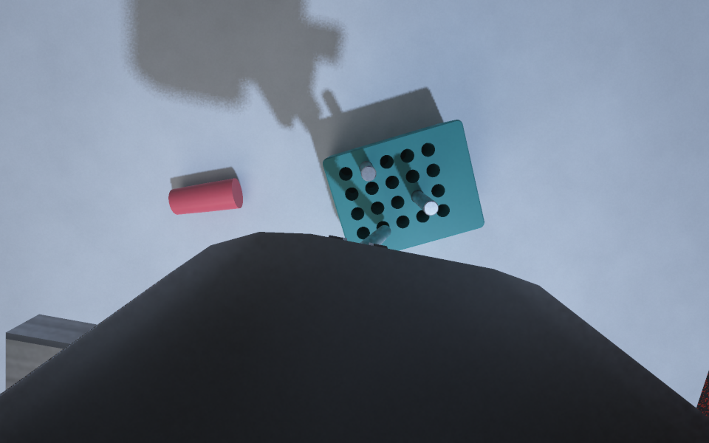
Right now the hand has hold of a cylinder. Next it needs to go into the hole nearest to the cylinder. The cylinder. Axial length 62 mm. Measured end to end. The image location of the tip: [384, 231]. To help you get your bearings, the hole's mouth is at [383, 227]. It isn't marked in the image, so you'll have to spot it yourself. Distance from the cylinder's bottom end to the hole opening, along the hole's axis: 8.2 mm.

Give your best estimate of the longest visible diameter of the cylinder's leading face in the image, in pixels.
13 px

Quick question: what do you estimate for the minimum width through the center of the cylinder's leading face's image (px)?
12 px

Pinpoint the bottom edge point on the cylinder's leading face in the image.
[384, 237]

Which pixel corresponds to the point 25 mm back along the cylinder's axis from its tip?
[374, 240]

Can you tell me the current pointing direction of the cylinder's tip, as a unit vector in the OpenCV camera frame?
[0.26, -0.14, 0.96]

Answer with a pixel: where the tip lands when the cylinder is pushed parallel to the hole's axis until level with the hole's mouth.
[383, 227]

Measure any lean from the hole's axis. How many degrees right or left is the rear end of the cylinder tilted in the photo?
15° left.

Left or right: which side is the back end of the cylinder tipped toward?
Left

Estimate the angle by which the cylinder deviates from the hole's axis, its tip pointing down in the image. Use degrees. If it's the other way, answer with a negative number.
+4

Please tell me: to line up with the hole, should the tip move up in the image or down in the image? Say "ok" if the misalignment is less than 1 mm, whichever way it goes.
ok

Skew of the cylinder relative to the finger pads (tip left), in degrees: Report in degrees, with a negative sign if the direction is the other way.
-15
